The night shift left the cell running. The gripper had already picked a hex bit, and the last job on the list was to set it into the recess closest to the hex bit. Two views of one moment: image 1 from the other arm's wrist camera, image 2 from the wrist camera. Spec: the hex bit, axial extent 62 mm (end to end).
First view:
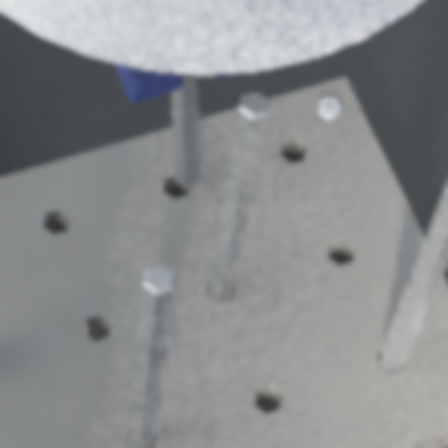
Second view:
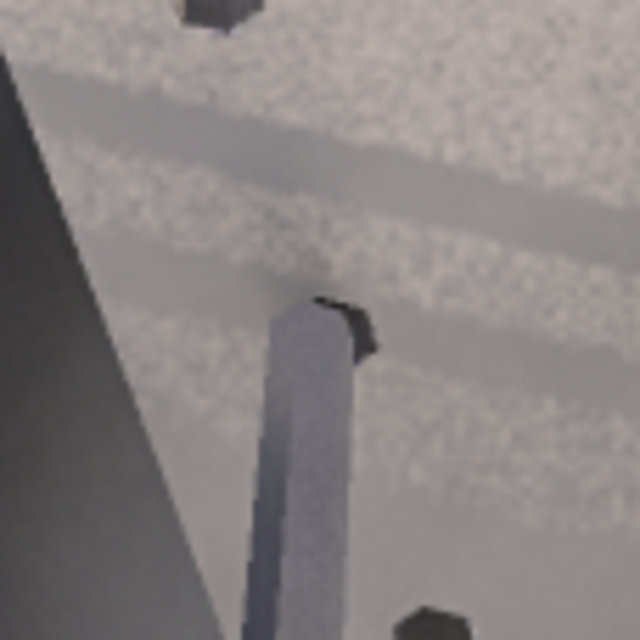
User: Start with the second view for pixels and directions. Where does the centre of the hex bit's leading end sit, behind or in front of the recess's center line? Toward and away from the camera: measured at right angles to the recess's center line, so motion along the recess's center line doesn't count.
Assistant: in front
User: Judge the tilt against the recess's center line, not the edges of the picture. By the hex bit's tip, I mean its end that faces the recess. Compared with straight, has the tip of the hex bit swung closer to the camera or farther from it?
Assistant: closer
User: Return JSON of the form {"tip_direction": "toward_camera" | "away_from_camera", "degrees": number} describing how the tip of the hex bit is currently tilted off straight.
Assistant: {"tip_direction": "toward_camera", "degrees": 4}
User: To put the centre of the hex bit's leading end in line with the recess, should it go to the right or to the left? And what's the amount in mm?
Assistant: 0.9 mm right
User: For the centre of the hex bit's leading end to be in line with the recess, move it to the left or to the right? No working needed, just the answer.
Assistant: right
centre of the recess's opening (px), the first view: (176, 186)
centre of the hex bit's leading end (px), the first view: (187, 177)
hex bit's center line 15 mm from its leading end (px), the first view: (185, 126)
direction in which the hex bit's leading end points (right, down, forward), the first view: [0.08, 0.50, 0.86]
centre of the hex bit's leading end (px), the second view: (312, 327)
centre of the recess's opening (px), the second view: (330, 336)
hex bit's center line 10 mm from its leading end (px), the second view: (300, 520)
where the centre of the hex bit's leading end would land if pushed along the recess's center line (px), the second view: (312, 307)
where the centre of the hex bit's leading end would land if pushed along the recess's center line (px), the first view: (186, 181)
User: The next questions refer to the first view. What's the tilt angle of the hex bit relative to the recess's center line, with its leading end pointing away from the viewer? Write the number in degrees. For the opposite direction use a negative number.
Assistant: -3
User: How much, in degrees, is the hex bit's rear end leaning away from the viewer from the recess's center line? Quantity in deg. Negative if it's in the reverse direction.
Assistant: 3
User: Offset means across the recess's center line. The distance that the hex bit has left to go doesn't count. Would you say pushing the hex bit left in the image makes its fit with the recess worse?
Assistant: No
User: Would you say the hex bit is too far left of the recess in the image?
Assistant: No
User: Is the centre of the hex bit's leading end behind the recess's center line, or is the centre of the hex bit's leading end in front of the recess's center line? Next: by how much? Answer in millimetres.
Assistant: 1.3 mm behind
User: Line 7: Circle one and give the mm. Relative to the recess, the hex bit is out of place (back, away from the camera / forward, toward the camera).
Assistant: Back, away from the camera, 1.3 mm
